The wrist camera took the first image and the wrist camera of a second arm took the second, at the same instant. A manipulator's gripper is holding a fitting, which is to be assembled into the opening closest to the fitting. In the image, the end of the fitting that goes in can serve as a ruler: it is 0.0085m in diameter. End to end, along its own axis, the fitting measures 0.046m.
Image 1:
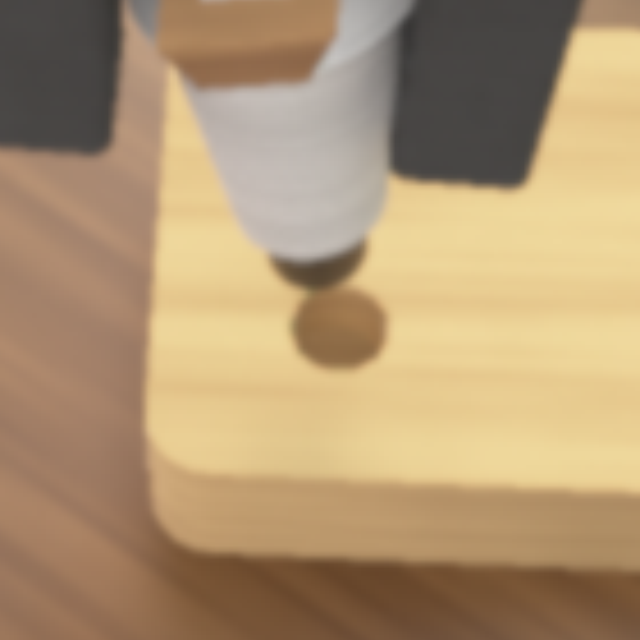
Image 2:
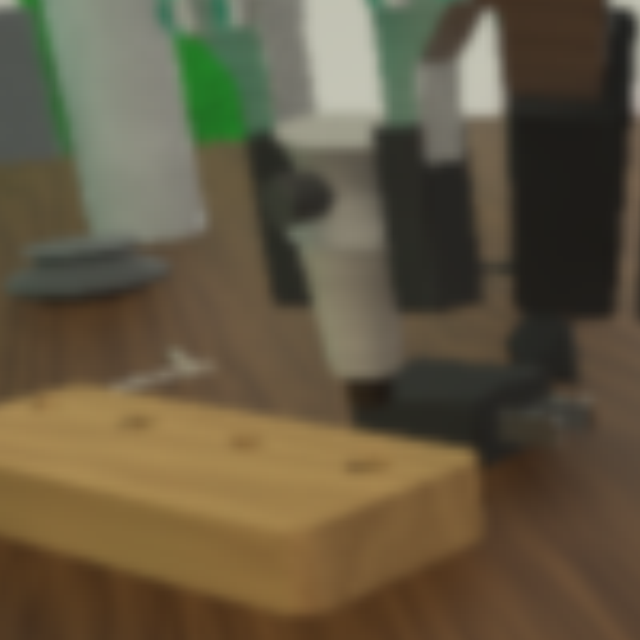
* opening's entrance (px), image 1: [340, 327]
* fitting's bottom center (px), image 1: [318, 251]
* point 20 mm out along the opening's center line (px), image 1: [353, 187]
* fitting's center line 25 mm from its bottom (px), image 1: [284, 21]
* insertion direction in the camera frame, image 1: [0.02, 0.35, 0.94]
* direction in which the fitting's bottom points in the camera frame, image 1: [0.16, 0.44, 0.89]
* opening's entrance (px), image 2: [367, 464]
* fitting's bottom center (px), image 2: [370, 399]
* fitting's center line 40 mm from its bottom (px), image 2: [346, 167]
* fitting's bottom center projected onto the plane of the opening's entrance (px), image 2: [378, 465]
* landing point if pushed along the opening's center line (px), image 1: [312, 332]

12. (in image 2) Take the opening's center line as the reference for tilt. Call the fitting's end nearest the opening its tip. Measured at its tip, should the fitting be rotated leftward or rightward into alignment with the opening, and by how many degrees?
Rightward, 2°

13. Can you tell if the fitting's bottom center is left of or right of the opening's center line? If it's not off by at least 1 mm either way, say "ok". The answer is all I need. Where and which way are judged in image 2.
right

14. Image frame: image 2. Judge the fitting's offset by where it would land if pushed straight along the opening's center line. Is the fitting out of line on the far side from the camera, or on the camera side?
On the camera side, 1 mm.

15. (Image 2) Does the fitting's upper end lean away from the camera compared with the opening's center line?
no

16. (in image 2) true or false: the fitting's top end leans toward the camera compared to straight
true

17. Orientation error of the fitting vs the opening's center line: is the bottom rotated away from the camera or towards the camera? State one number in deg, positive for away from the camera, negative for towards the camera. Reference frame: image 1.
-5

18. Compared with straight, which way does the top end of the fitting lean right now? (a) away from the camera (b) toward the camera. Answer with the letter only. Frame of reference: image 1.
a
